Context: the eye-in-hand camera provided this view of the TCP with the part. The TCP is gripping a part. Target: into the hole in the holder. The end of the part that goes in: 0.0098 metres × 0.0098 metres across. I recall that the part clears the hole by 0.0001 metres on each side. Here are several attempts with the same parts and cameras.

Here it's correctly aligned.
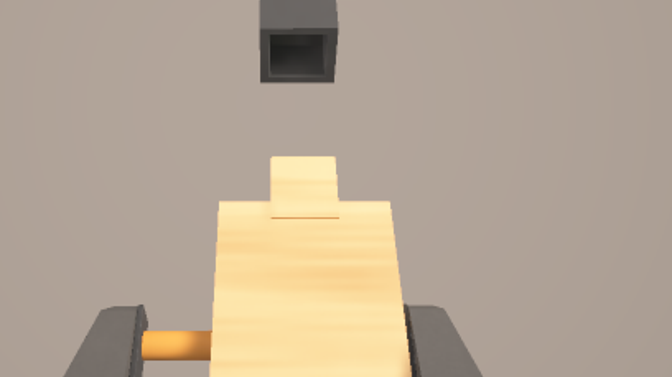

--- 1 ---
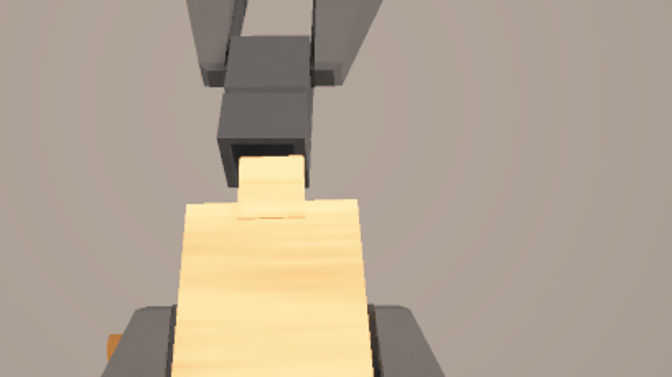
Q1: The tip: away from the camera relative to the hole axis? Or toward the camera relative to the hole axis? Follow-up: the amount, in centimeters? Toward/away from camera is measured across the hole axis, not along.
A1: 0.20 cm toward
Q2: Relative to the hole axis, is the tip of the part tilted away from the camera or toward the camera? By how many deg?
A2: 3° away
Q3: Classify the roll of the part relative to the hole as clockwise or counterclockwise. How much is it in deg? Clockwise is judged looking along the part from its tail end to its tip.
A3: 2° clockwise
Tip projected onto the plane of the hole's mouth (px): [274, 157]

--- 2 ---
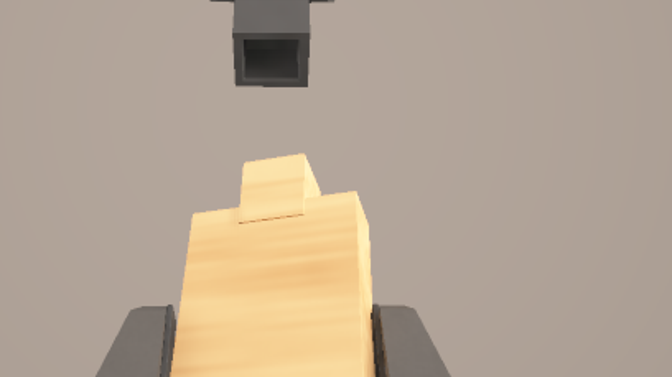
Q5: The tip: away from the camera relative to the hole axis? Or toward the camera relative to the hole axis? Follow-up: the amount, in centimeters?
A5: 0.18 cm toward
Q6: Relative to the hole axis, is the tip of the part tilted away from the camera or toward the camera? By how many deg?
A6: 0°
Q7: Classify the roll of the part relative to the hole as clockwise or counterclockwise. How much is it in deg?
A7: 17° counterclockwise
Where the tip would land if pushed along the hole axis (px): [282, 54]

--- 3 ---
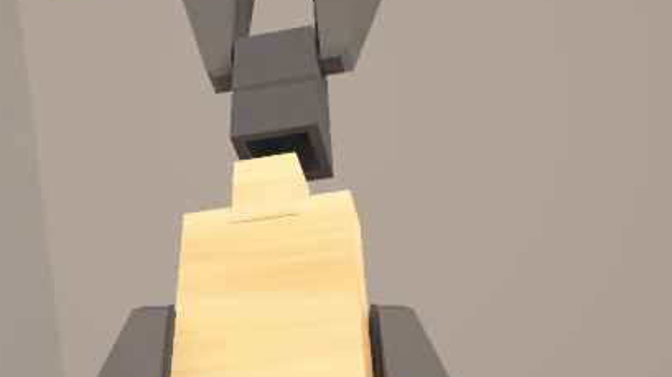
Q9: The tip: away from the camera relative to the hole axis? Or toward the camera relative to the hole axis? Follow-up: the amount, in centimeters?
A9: 0.09 cm away
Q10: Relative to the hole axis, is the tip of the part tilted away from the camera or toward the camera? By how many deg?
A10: 1° toward
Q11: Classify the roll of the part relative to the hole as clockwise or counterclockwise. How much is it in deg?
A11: 0°
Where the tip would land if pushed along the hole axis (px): [272, 161]

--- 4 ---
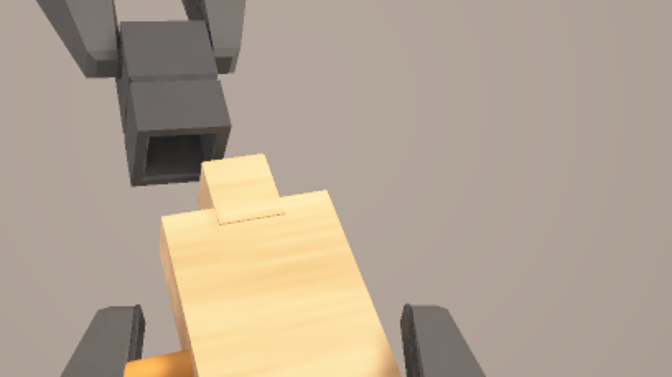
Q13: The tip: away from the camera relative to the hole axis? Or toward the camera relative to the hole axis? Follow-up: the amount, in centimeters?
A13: 0.51 cm away
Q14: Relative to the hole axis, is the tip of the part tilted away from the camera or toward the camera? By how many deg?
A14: 1° away
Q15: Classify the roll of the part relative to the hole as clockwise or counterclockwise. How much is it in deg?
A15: 3° counterclockwise
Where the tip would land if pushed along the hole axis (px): [226, 165]

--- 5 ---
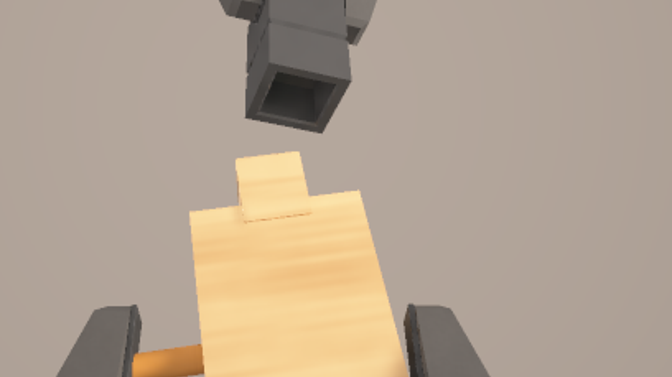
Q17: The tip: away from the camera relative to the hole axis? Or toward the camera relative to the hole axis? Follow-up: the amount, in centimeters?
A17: 0.33 cm away
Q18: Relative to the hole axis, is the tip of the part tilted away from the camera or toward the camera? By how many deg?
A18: 2° toward
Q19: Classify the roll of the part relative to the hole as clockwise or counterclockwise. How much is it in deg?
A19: 17° counterclockwise
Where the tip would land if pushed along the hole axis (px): [267, 113]

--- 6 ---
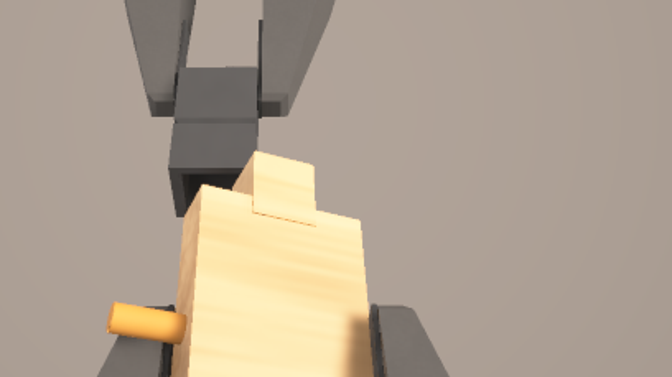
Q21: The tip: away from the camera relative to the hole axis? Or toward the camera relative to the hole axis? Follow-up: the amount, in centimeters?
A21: 0.71 cm toward
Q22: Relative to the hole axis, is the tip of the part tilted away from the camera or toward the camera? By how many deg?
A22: 0°
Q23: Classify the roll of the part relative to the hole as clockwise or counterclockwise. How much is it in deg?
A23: 22° clockwise
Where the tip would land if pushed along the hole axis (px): [272, 169]

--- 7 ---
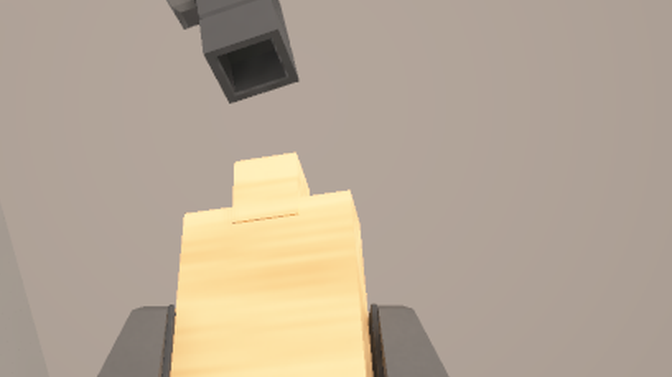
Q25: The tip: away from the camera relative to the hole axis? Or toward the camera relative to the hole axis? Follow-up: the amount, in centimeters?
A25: 0.01 cm toward
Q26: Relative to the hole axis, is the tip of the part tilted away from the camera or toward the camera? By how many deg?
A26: 1° toward
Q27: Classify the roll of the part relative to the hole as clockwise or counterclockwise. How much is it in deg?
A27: 3° clockwise
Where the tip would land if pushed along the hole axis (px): [252, 67]
